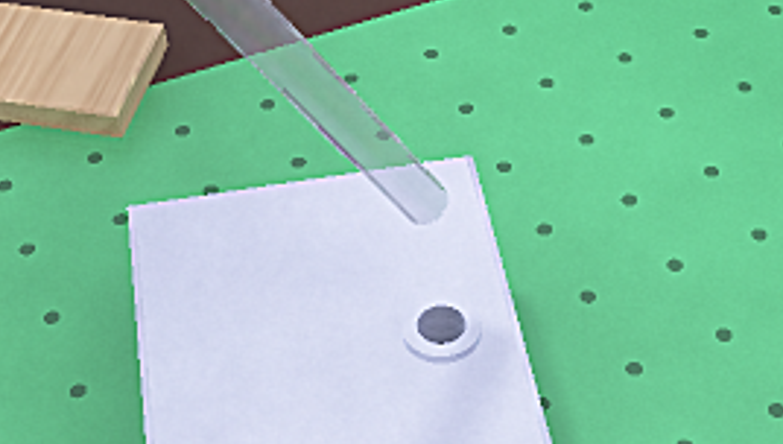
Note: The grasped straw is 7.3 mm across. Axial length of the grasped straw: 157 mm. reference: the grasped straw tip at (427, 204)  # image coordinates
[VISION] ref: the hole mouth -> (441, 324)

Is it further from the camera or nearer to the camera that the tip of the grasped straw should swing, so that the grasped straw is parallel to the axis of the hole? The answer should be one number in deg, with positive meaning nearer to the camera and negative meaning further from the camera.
9
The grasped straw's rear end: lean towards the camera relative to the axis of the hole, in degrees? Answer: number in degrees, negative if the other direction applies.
9
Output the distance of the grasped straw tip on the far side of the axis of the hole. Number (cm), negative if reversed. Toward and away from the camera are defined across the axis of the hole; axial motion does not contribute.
0.4
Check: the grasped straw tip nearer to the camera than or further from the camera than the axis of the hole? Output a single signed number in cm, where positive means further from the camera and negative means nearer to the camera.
0.4
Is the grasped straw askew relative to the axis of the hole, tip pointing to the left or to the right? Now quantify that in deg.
Right, 27 degrees
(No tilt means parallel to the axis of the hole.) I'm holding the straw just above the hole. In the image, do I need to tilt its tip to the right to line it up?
No
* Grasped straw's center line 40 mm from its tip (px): (282, 55)
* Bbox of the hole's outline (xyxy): [416, 305, 466, 344]
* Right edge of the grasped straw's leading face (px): (448, 197)
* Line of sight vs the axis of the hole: 38 degrees
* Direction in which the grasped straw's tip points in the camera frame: [0.45, 0.40, 0.80]
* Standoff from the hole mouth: 2.5 cm
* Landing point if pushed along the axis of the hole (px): (432, 306)
